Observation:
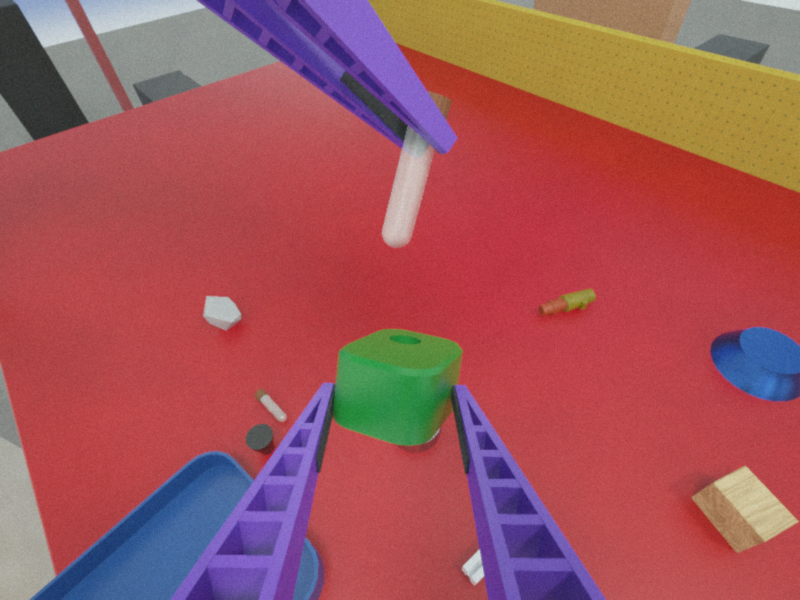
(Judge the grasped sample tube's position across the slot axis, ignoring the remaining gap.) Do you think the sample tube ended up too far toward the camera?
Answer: Yes
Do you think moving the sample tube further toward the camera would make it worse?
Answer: Yes
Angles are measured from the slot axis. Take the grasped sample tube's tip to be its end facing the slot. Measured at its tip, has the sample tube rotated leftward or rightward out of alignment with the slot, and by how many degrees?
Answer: Leftward, 8°
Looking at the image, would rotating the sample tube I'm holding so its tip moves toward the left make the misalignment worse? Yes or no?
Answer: Yes
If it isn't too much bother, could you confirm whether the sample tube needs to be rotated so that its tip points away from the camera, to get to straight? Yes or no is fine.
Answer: No
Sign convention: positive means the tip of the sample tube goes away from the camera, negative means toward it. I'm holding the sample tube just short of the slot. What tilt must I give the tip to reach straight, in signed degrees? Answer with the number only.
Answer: -6
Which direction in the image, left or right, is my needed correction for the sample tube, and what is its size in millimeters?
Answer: Right, 6.4 mm
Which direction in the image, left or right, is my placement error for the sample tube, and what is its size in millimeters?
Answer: Left, 6.4 mm
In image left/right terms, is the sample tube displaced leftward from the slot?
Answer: Yes
